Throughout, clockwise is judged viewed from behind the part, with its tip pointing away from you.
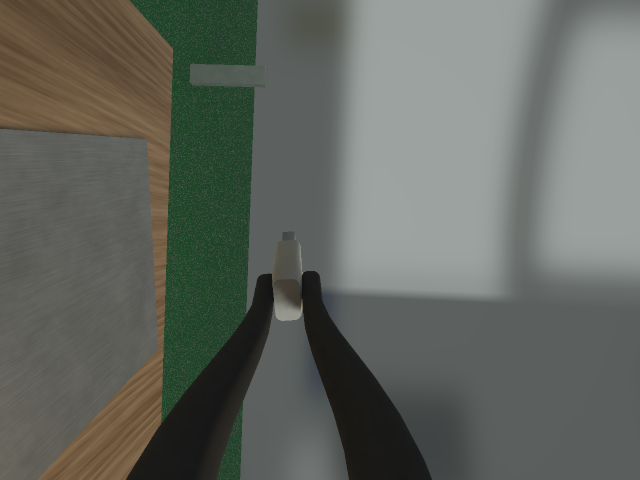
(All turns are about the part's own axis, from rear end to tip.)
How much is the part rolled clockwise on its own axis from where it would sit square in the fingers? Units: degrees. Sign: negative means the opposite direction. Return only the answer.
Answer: 0
